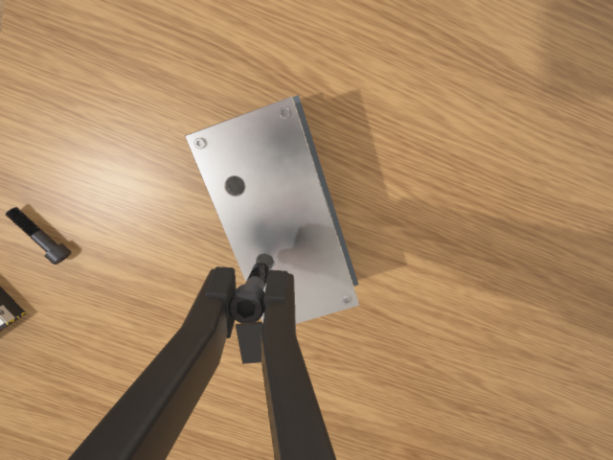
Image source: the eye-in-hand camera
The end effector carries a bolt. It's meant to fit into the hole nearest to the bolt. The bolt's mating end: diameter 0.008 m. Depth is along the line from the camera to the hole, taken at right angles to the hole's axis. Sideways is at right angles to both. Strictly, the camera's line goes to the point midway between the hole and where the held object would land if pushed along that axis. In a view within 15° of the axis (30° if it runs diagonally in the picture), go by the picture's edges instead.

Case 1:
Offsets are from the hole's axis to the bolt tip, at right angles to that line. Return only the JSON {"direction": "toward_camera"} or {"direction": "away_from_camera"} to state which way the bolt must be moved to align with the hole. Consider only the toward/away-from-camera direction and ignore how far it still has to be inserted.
{"direction": "away_from_camera"}
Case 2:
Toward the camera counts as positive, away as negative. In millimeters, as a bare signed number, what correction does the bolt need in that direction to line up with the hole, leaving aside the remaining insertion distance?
-1.6
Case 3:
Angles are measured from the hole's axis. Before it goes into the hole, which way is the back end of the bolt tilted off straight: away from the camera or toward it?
The back end is tilted 3° toward the camera.
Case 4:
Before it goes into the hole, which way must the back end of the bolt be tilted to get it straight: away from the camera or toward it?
The back end must be tilted 3° away from the camera.
